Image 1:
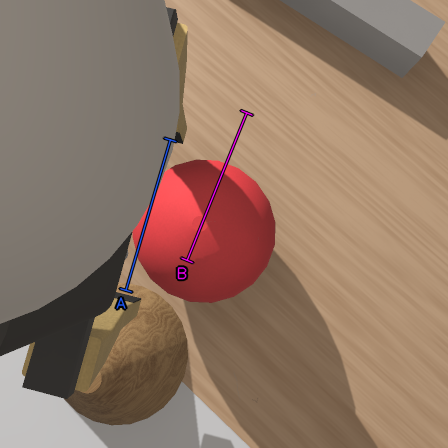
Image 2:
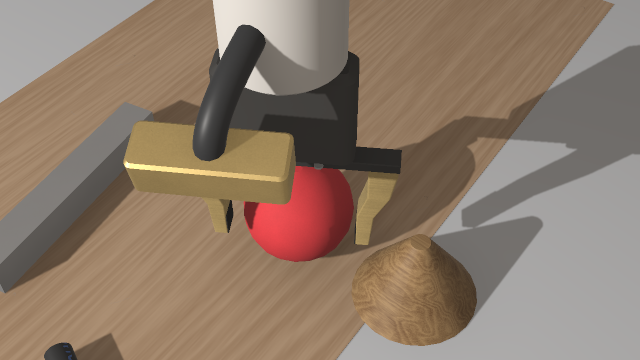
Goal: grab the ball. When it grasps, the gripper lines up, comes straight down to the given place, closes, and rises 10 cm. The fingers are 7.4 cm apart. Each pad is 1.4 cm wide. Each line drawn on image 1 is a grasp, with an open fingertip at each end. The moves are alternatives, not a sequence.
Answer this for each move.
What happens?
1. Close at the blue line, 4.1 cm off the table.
It slips out as the fingers close.
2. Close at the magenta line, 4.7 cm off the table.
A finger hits the ball on the way in.
